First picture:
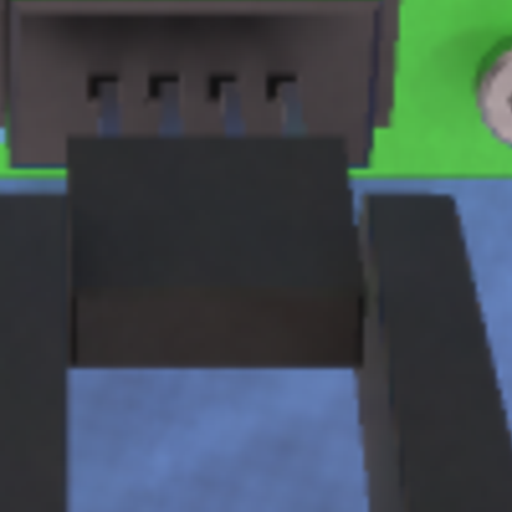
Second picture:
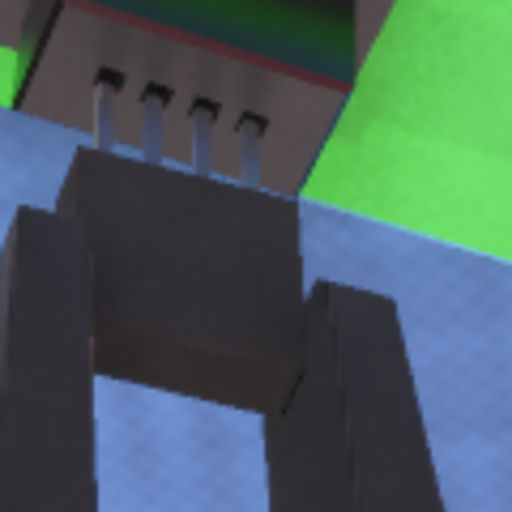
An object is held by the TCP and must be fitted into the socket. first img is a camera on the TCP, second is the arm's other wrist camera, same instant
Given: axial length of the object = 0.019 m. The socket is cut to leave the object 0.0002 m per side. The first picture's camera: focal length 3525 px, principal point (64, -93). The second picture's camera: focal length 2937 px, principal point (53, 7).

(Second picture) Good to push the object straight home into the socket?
No. Swing the object's back end 3° left, pivoting on its tip. Then guide it straight in.

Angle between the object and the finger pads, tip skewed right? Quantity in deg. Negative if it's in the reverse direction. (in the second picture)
0
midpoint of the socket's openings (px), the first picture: (194, 89)
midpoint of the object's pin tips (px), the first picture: (199, 90)
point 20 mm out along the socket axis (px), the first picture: (238, 336)
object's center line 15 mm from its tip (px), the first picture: (212, 277)
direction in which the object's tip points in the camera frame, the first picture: [0.00, -0.44, 0.90]
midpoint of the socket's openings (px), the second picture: (180, 102)
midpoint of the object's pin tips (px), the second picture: (176, 108)
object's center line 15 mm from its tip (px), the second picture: (178, 311)
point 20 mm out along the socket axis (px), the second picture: (159, 382)
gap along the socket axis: 0.04 cm
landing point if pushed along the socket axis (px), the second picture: (177, 103)
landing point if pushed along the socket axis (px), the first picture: (198, 86)
